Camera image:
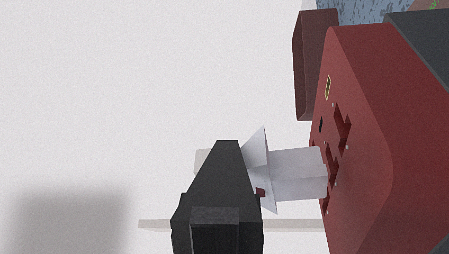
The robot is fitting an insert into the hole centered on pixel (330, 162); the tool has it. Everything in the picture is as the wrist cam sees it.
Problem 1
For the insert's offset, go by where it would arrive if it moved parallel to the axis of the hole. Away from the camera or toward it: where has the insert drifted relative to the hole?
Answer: Toward it
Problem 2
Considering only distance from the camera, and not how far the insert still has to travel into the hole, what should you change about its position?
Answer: Move it farther from the camera
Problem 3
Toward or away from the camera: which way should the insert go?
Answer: Away from the camera
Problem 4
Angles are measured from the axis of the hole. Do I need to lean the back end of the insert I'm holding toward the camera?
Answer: Yes.
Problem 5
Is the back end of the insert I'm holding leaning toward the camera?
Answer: No.
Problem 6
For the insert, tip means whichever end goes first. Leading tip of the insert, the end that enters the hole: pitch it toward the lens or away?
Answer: Away
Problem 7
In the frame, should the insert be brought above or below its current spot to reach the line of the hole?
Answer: Above
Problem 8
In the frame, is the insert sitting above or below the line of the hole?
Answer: Below
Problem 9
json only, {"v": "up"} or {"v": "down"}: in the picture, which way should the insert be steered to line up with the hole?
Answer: {"v": "up"}
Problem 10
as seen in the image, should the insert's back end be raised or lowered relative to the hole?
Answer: it should be raised.
